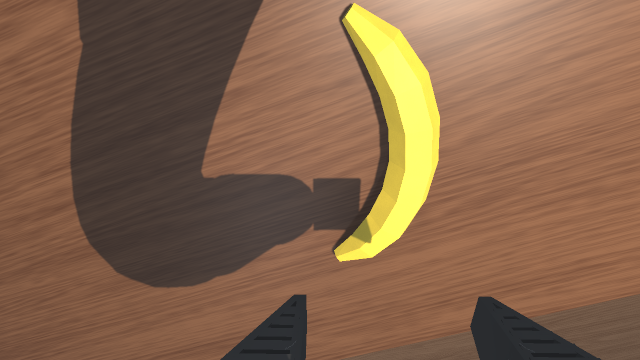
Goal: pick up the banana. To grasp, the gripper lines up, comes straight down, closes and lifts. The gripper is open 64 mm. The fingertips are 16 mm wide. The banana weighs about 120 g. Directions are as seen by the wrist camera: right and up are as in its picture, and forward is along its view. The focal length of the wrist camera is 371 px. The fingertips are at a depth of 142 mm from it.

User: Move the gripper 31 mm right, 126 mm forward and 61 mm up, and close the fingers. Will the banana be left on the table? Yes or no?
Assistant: No

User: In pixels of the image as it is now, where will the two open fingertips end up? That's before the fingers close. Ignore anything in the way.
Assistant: (356, 164) and (444, 165)

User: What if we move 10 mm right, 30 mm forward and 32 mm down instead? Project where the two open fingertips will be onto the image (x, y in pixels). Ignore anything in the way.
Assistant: (330, 355) and (469, 357)

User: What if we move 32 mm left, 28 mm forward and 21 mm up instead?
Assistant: (239, 242) and (379, 243)

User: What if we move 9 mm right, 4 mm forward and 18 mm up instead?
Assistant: (328, 260) and (491, 262)

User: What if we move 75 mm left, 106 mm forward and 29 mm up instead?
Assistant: (200, 210) and (296, 211)
